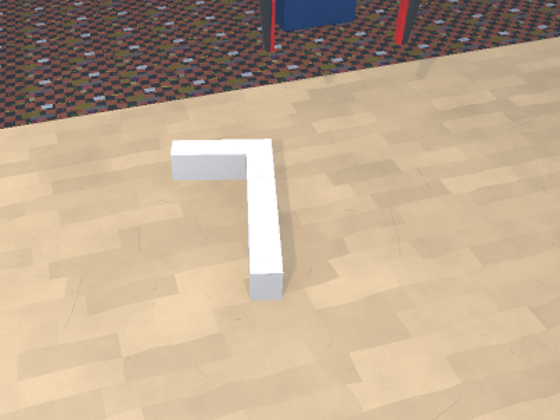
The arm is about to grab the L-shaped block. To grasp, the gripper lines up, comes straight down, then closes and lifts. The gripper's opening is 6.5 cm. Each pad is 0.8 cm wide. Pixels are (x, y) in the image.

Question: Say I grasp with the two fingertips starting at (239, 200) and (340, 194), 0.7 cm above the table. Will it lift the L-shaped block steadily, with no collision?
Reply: Yes
